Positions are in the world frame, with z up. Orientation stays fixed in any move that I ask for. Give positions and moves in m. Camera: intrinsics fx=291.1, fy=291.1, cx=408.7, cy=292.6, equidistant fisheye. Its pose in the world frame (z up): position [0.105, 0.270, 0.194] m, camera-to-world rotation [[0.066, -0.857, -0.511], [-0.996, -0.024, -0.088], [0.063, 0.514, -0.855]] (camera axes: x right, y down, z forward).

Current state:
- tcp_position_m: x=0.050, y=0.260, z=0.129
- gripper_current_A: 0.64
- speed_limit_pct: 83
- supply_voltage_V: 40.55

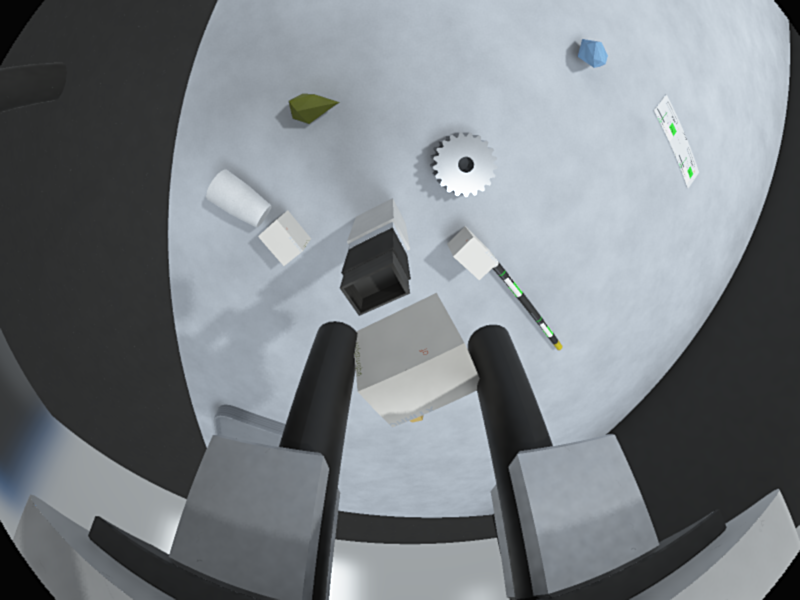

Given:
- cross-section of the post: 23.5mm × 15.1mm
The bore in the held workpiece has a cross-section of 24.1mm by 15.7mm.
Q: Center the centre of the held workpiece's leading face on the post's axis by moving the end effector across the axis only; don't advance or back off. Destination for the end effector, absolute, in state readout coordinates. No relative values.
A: x=0.048, y=0.271, z=0.129
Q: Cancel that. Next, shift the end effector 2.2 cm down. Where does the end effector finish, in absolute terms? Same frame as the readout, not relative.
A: x=0.050, y=0.260, z=0.107
